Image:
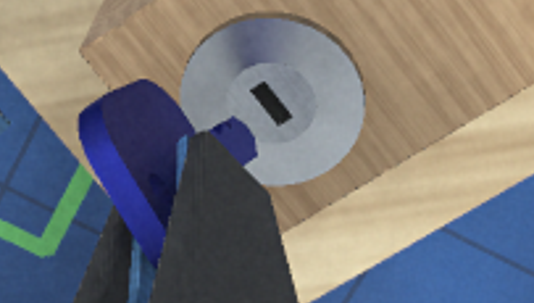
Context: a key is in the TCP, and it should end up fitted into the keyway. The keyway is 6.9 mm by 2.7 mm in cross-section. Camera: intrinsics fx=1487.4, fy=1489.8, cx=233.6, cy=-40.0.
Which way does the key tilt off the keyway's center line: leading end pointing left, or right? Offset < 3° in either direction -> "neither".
right
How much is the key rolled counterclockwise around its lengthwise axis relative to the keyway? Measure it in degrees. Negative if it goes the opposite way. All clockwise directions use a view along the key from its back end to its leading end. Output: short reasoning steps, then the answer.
Across its leading end, its midline runs from (239, 129) to (247, 141)
Matched to the keyway, that would run from (239, 129) to (247, 141)
So it's rolled about 0°
Answer: 0
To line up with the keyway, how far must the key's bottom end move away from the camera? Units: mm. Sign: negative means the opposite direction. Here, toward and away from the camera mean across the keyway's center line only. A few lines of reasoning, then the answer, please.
Leading end at (243, 135), keyway at (271, 103)
Gap along the axis ≈ 8.6 mm
Pushed straight in, it lands at (249, 107)
Its miss has a component of 8.1 px away from the camera
Scale that way ≈ 6.34 px/mm
Offset = 8.1 / 6.34 = 1.3 mm
Answer: -1.3
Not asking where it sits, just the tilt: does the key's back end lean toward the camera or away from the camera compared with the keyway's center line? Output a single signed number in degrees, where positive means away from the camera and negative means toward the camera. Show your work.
Leading end at (243, 135)
30 mm back along its center line: (174, 179)
If it were straight, that would be at (216, 254)
The difference has a component of 56.2 px toward the camera
At about 7.39 px/mm, that's 56.2 / 7.39 = 7.6 mm
Its back end leans asin(7.6 / 30) = 15° that way, so its leading end points away from the camera
Answer: -15
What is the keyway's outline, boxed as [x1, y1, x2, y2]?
[249, 80, 293, 126]
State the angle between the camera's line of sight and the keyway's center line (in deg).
27°
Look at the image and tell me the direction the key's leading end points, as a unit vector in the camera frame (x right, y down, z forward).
[0.27, -0.06, 0.96]
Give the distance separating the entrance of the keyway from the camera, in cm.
21.1 cm
